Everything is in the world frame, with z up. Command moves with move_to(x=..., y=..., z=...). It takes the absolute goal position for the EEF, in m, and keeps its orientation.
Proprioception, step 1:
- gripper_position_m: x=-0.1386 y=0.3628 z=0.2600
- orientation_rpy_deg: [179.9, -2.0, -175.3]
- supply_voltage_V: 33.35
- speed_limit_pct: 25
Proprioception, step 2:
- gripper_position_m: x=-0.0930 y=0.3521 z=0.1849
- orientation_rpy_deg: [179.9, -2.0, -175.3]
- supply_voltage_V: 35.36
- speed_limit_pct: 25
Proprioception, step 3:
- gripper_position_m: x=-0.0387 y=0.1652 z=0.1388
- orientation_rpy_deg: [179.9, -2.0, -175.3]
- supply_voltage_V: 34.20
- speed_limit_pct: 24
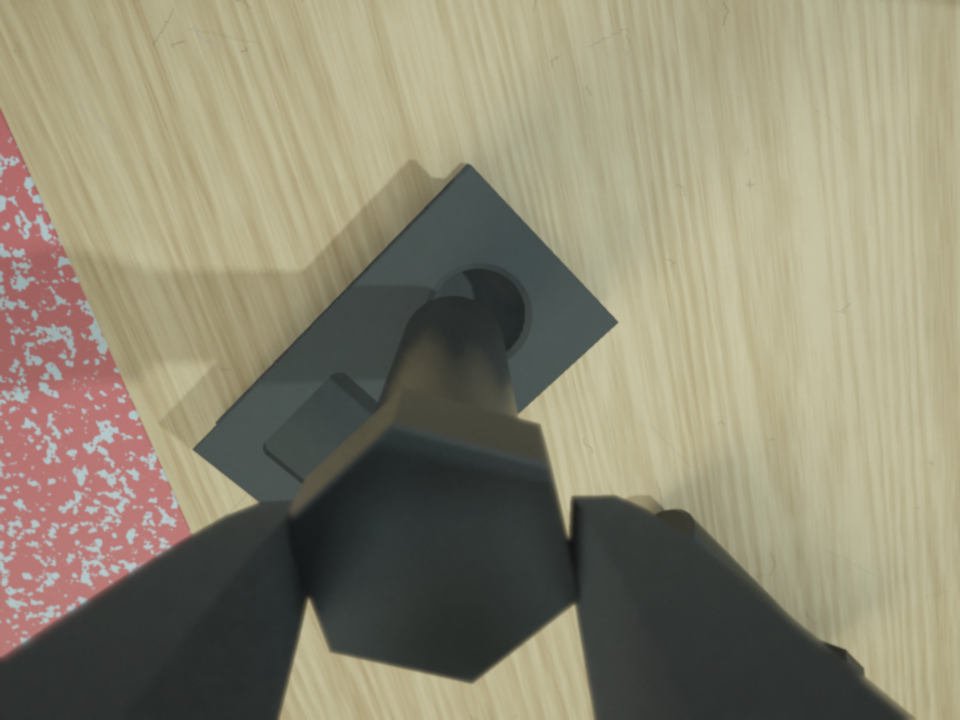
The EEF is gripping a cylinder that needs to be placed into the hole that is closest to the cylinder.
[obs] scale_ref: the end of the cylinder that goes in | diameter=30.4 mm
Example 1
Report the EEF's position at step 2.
x=-0.0930 y=0.3521 z=0.1849
